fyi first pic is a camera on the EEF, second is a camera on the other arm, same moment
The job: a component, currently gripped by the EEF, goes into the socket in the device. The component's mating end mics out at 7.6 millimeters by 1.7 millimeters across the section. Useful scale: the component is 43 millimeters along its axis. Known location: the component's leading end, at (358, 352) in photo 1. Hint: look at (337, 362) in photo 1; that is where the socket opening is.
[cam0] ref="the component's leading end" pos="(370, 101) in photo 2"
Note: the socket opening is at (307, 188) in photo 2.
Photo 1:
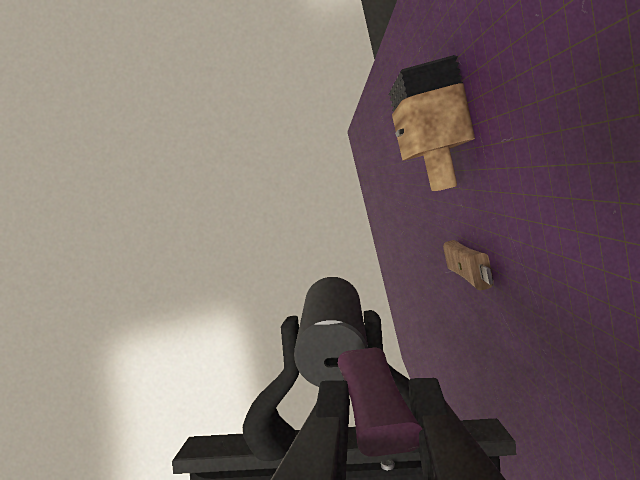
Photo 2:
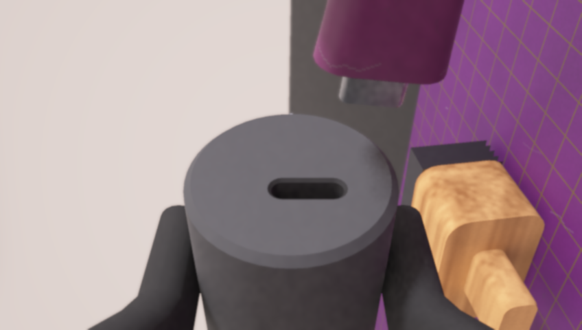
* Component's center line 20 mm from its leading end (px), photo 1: (370, 385)
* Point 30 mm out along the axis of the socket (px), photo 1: (338, 416)
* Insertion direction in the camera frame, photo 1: [0.03, -0.21, 0.98]
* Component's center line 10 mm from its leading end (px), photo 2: (389, 25)
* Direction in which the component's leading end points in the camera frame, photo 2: [-0.11, 0.73, 0.67]
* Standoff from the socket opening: 7 mm
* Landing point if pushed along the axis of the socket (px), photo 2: (364, 148)
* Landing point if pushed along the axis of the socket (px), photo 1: (357, 341)

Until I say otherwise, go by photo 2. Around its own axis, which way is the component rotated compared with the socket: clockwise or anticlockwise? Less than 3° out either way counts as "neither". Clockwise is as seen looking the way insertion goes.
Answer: neither

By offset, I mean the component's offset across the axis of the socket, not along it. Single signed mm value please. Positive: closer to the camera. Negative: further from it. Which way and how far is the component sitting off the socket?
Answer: -8

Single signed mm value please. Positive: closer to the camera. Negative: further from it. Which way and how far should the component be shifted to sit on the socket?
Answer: 8

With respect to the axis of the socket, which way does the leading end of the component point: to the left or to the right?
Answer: Left

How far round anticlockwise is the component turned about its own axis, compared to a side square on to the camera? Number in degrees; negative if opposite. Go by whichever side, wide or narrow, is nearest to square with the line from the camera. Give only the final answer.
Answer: 14

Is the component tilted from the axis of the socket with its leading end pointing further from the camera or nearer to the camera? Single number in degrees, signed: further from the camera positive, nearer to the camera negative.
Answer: -1

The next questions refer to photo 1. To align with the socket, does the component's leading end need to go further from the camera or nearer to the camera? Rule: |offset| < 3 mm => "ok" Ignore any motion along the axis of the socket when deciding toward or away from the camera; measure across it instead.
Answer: Further
